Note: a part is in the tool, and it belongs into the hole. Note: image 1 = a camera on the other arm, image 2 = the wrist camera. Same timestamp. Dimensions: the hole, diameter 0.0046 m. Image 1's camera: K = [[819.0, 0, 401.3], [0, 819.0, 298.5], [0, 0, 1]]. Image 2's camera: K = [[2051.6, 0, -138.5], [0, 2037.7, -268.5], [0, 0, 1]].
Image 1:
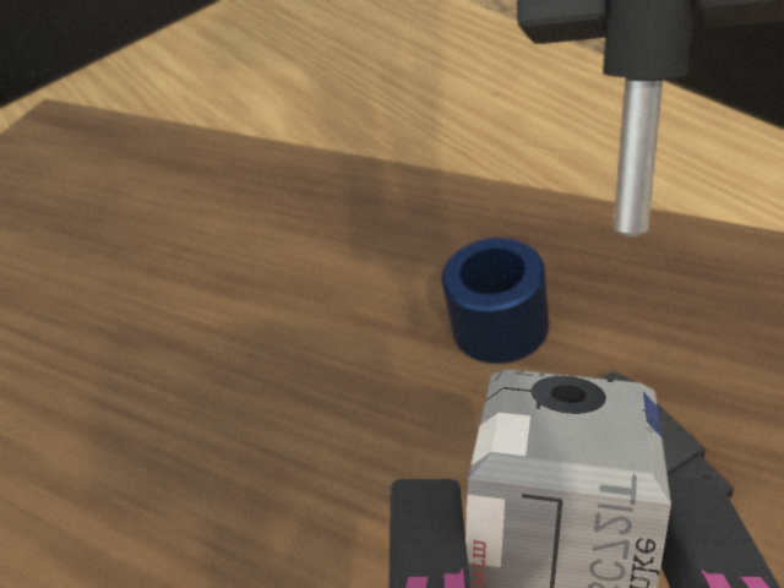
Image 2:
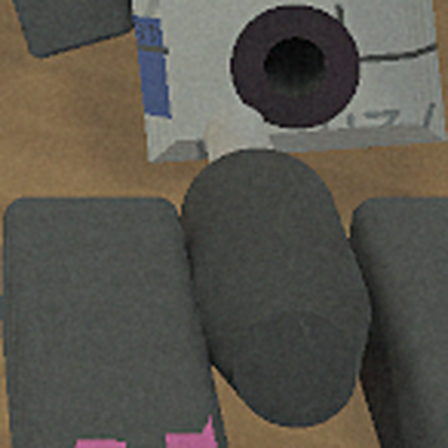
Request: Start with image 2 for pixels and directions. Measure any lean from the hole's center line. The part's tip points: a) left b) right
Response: a

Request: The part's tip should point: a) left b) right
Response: b

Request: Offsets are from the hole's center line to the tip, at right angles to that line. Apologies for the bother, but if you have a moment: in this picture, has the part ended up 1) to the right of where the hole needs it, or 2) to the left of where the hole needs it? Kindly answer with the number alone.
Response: 2

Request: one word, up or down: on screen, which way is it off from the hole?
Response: up
